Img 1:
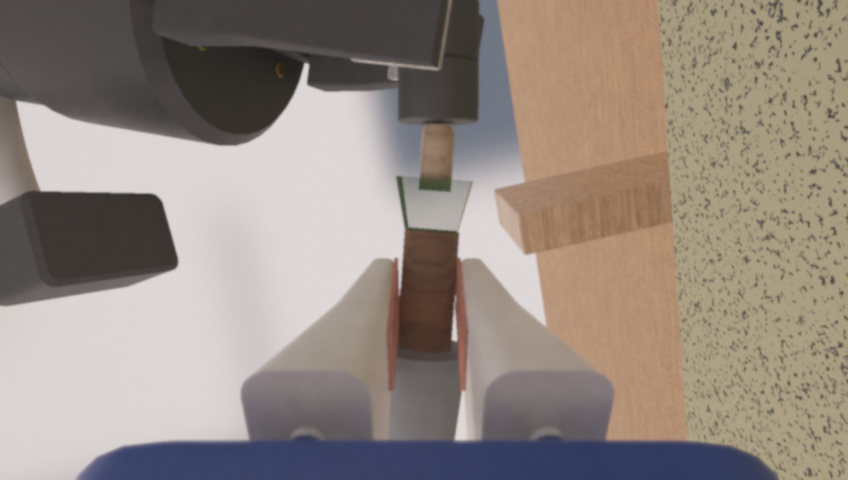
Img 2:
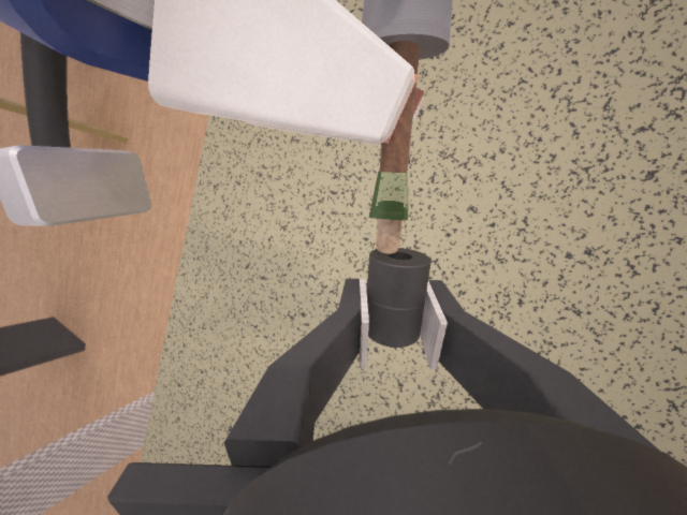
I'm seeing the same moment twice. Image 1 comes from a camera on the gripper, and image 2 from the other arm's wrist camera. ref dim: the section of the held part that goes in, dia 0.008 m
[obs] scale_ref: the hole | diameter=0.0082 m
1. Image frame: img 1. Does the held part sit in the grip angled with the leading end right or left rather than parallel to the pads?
right

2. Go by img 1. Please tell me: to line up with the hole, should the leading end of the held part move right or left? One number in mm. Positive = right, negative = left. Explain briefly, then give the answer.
Leading end at (439, 125), hole at (438, 122)
Gap along the axis ≈ 1.2 mm
Pushed straight in, it lands at (439, 120)
Its miss has a component of 1.0 px right
Scale that way ≈ 4.03 px/mm
Offset = 1.0 / 4.03 = 0.2 mm
So: -0.2

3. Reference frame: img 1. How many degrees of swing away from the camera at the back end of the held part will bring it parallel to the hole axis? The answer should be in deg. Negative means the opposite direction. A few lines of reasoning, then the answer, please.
If it were straight, the held part would be seen about 85° from end-on
It's seen about 85° from end-on
Its back end leans 85 - 85 = 0°
So: 0

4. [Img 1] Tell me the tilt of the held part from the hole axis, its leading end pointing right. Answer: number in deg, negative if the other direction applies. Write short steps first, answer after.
Leading end at (439, 125)
50 mm back along its center line: (425, 325)
If it were straight, that would be at (438, 325)
The difference has a component of 13.5 px left
At about 3.94 px/mm, that's 13.5 / 3.94 = 3.4 mm
Its back end leans asin(3.4 / 50) = 4° that way, so its leading end points right
So: 4

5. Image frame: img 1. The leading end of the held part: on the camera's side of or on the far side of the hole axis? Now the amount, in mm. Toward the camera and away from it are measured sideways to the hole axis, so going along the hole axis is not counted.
camera's side, 4.4 mm

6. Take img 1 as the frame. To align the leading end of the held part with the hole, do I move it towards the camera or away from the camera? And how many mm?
away, 4.4 mm
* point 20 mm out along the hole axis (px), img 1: (438, 201)
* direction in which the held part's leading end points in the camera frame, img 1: [0.07, -0.99, -0.10]
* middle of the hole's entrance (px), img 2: (399, 255)
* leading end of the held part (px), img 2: (387, 250)
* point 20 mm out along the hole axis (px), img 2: (406, 194)
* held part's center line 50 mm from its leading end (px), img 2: (401, 75)
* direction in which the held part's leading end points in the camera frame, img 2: [-0.01, 0.92, 0.38]
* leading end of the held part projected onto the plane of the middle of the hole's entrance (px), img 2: (386, 253)
